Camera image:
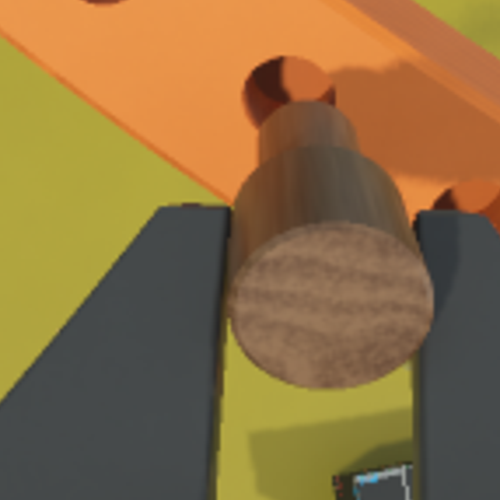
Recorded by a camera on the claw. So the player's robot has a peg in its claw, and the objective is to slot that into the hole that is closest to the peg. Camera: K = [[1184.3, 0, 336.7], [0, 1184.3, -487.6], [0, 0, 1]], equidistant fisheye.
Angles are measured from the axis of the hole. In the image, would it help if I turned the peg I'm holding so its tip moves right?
Yes

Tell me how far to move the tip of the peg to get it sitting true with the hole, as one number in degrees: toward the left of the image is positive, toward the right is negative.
-4°

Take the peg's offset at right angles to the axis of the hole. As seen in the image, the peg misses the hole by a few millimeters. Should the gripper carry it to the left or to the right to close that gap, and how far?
To the left, 2.2 mm
